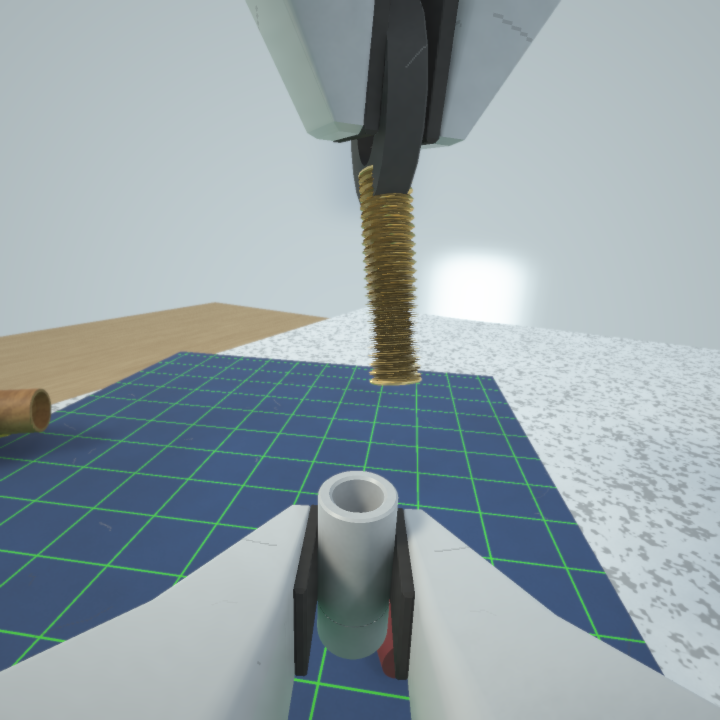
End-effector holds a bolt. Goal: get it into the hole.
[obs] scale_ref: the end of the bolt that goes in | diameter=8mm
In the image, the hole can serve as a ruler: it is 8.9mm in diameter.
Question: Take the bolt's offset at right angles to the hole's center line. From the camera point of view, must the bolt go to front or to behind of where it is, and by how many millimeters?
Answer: To behind, 1.2 mm

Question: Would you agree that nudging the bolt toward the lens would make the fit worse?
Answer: Yes

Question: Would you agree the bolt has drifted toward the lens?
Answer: Yes

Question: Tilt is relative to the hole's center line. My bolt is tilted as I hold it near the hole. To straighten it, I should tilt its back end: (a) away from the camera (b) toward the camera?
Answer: b

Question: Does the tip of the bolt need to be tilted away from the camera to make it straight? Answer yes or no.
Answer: yes

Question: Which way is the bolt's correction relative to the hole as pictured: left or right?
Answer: Left

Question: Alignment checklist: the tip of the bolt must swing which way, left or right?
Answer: left
